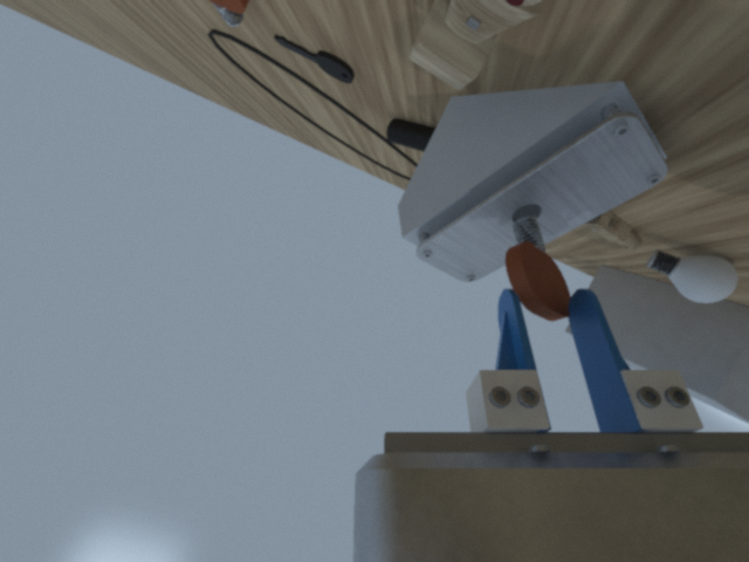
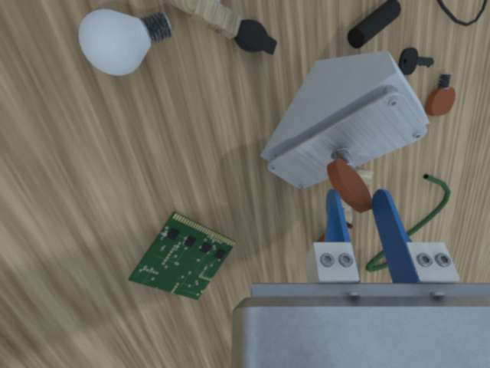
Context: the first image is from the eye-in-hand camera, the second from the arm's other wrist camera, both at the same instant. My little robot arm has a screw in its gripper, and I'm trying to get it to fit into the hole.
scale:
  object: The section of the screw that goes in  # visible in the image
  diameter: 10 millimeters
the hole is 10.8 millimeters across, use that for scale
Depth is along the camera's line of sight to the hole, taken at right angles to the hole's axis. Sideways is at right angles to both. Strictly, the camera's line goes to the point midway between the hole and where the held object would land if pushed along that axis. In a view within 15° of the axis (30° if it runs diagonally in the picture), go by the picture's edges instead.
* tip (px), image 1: [524, 223]
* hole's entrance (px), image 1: [526, 214]
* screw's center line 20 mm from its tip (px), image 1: [536, 267]
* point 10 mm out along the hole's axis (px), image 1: [534, 234]
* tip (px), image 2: [341, 153]
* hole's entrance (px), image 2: [339, 155]
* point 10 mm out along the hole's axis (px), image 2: [341, 167]
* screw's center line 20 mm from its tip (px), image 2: [348, 177]
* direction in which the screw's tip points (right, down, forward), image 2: [0.04, -0.77, 0.63]
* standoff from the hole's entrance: 1 mm
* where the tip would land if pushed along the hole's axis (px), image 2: [341, 151]
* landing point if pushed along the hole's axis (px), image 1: [523, 220]
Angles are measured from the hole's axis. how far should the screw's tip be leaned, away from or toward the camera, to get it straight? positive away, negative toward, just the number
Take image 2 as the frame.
-5.2°
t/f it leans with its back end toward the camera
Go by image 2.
true
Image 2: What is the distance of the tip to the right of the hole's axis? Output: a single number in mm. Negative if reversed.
1
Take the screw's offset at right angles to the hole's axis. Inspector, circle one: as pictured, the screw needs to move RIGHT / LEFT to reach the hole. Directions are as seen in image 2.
Left
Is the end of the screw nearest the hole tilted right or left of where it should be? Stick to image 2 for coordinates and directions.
left
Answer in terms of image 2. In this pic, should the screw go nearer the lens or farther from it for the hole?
Farther
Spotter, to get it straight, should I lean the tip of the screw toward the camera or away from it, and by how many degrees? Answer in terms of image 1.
Away from the camera, 4.7°
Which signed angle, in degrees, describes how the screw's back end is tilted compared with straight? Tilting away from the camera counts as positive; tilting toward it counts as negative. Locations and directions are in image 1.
+4.7°
